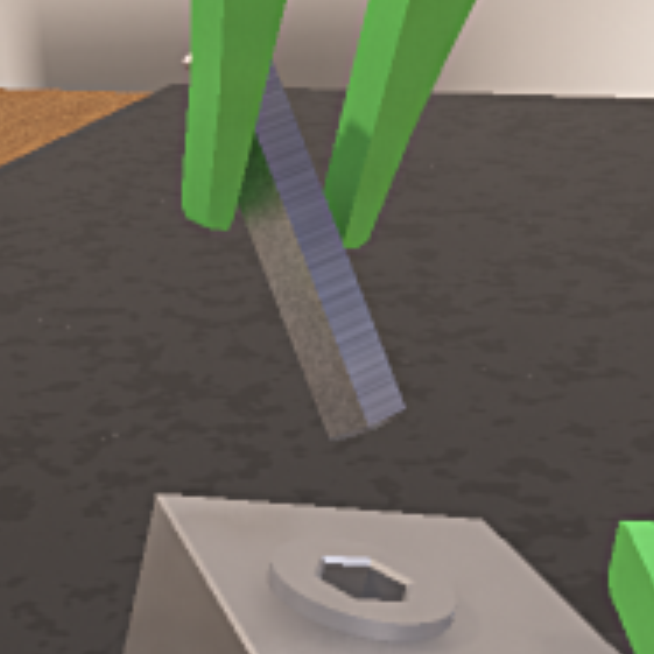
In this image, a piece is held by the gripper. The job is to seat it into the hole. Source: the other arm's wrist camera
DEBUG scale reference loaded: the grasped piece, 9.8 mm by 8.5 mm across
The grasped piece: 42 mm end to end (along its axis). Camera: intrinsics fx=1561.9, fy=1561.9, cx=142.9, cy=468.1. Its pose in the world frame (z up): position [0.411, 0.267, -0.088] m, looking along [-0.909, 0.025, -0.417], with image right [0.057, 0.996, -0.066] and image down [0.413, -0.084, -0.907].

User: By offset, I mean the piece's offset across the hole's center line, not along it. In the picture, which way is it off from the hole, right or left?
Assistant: left
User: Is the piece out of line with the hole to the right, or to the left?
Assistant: left
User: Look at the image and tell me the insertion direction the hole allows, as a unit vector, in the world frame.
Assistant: [0.05, -0.25, -0.97]
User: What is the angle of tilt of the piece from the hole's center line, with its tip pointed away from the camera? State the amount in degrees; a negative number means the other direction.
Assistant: -8
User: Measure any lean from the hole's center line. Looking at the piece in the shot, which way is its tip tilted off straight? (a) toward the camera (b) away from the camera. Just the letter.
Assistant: a
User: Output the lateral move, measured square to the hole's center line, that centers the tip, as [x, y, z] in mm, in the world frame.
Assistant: [2.6, 2.9, -0.6]
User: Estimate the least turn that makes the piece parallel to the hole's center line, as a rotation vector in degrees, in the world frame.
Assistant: [-31, 16, -6]
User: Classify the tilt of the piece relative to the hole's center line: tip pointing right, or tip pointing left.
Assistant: right
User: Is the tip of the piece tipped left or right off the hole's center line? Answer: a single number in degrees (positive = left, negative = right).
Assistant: -35
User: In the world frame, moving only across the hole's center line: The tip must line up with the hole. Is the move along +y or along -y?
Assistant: +y
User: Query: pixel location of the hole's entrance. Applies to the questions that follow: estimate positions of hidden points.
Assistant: (363, 578)
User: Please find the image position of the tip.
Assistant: (367, 425)
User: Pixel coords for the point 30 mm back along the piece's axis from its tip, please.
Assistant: (265, 158)
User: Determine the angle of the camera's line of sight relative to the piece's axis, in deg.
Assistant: 82°
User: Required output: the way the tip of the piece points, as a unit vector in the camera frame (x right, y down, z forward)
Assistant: [0.37, 0.92, 0.11]
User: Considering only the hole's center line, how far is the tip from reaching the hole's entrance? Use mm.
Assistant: 16.4 mm
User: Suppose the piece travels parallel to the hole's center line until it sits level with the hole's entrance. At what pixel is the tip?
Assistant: (332, 564)
